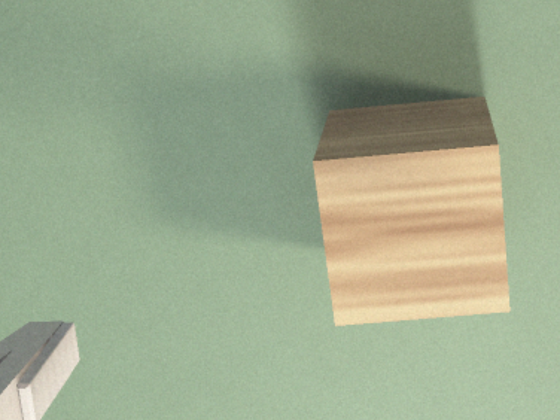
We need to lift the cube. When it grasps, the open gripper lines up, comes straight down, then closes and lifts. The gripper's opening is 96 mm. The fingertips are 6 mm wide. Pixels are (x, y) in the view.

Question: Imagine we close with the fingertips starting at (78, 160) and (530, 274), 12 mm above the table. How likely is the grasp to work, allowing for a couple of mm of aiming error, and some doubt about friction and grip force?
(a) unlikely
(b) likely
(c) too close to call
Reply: c
